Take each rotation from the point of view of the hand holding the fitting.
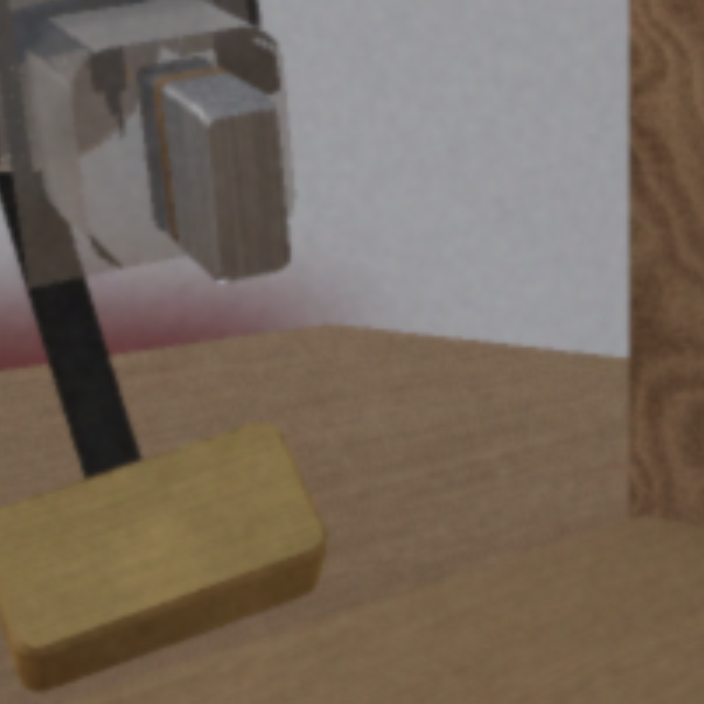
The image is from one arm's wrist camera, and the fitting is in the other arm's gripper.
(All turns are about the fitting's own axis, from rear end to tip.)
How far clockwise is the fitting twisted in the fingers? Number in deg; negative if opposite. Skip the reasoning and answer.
-5

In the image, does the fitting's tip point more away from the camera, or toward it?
Toward

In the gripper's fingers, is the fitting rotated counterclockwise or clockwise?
Counterclockwise
